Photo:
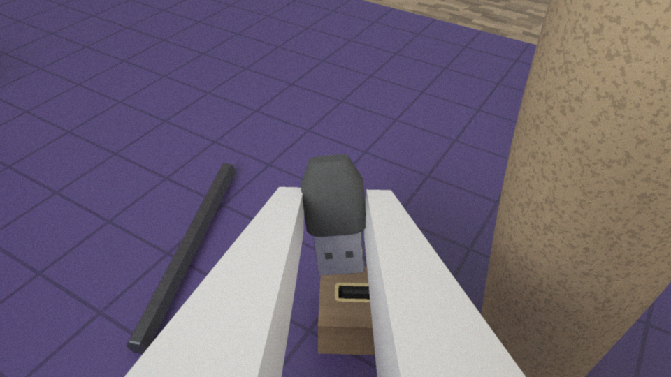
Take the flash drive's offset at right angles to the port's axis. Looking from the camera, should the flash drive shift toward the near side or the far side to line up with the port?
Far side
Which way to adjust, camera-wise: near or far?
Far.
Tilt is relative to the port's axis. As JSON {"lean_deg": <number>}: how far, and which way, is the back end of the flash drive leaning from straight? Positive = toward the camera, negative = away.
{"lean_deg": -19}
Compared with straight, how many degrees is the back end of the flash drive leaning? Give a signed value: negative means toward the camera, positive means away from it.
+19°
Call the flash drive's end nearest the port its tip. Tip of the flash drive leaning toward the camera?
Yes
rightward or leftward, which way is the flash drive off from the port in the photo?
leftward
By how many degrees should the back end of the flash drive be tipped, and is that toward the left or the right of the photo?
9°, toward the right.
